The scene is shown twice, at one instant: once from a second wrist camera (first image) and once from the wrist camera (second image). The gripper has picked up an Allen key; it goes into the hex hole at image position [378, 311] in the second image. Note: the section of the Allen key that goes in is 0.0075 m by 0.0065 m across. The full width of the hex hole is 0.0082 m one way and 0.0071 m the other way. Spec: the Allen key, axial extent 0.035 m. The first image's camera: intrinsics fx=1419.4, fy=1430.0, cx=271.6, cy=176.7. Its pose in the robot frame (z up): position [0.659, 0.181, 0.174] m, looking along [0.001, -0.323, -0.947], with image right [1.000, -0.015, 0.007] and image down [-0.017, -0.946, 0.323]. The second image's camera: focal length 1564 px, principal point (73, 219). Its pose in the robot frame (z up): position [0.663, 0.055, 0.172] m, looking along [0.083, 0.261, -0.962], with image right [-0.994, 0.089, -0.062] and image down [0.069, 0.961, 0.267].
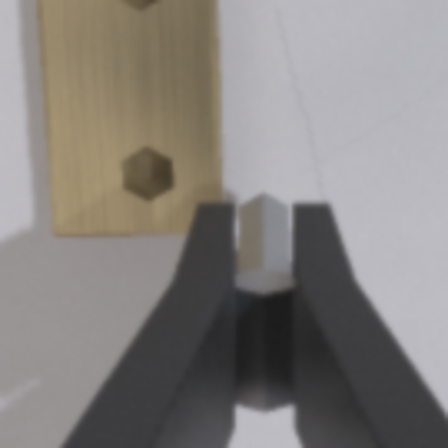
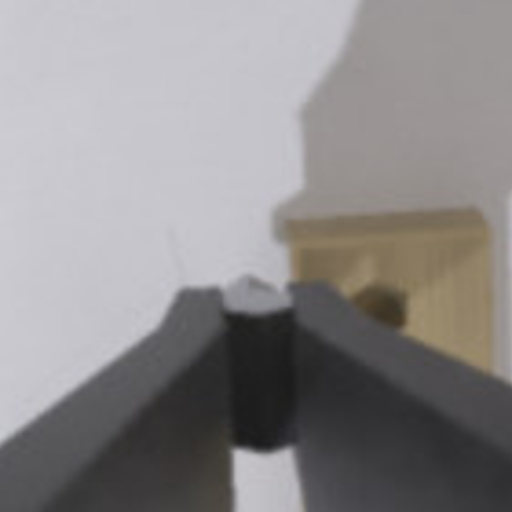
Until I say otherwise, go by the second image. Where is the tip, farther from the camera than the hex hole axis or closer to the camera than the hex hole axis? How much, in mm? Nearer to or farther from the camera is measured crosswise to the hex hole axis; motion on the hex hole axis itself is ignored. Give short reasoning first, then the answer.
The second image: tip at (248, 302), hex hole at (378, 311)
The first image: tip at (263, 217), hex hole at (147, 174)
Let g be the gap along the axis, d the offset away from the second image's camera, and s the offset to the right in the second image
s ≈ -14.7 mm
In the second image it looks -6.2 mm out along the axis: 0.34 g + 0.93 d + 0.1 s = -6.2
In the first image it looks 2.0 mm out along the axis: 0.33 g - 0.84 d + 0.42 s = 2.0
Solving: g = 6.1 mm, d = -7.3 mm
Final answer: 7.3 mm closer
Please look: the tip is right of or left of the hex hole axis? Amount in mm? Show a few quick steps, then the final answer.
Tip at (248, 302), hex hole at (378, 311)
Gap along the axis ≈ 6.2 mm
Pushed straight in, it lands at (245, 286)
Its miss has a component of 122.1 px left
Scale that way ≈ 8.28 px/mm
Offset = 122.1 / 8.28 = 14.7 mm
Final answer: 14.7 mm left
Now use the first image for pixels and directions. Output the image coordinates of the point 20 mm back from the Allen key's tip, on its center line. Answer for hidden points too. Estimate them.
(264, 274)
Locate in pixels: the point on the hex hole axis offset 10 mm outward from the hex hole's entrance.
(141, 198)
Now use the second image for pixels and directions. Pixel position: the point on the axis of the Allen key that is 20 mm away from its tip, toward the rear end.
(256, 364)
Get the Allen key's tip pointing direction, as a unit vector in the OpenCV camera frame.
[0.06, -0.27, 0.96]
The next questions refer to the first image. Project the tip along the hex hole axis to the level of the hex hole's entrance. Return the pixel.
(263, 201)
